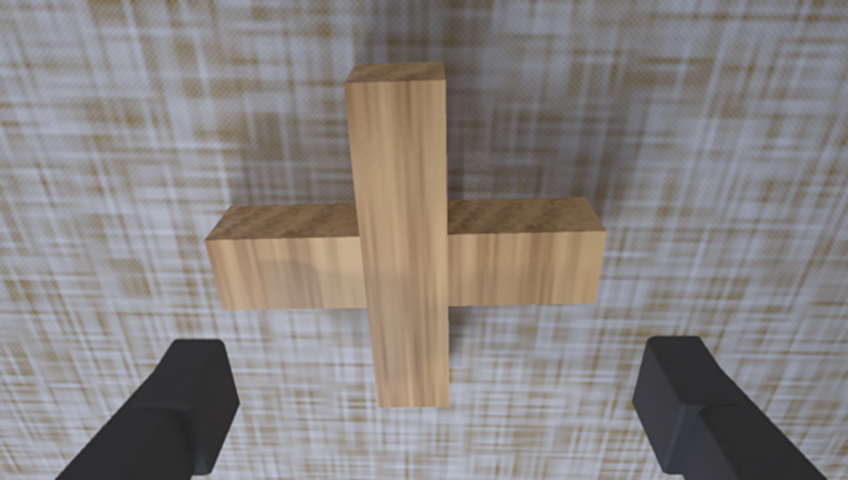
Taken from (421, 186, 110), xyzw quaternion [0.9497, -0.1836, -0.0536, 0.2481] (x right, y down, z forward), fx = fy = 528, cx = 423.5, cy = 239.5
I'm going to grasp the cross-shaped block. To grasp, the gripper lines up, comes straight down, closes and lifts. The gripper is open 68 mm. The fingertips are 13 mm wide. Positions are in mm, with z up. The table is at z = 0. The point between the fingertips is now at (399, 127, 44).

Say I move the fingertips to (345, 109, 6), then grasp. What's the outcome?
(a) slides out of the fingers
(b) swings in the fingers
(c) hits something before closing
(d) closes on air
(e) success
c
